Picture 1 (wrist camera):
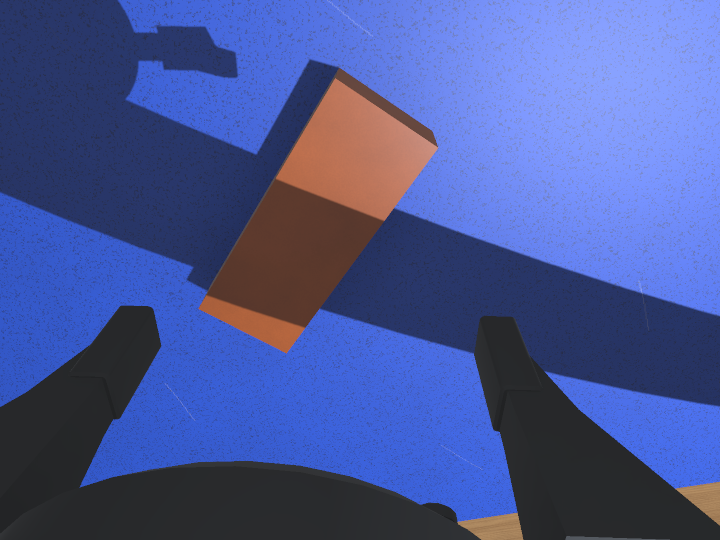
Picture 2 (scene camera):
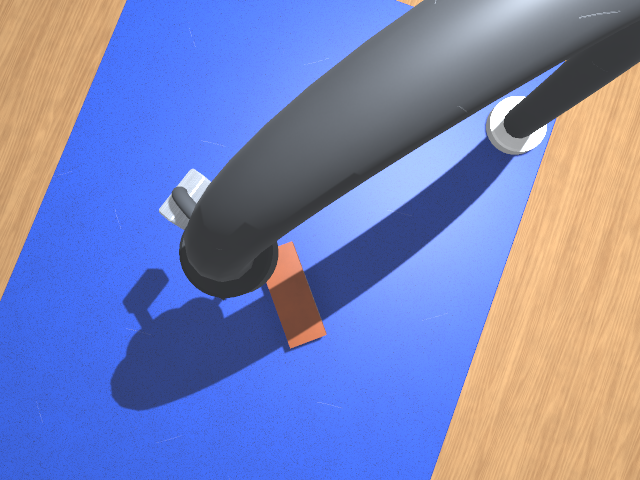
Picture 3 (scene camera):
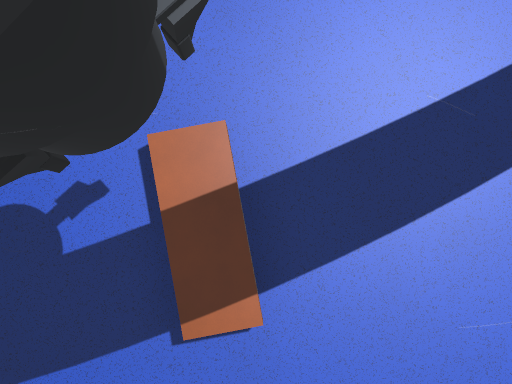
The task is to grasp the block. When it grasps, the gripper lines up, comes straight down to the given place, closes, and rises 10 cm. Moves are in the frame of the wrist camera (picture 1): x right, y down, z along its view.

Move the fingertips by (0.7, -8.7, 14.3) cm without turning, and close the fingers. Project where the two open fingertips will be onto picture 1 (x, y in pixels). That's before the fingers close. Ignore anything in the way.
(289, 112) and (425, 115)

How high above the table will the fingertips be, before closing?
2.2 cm

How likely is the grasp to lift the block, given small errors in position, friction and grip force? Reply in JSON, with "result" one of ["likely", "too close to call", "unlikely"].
{"result": "unlikely"}

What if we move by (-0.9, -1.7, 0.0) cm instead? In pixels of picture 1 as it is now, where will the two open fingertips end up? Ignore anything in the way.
(115, 244) and (433, 253)

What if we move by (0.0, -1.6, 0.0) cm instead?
(158, 248) and (476, 256)
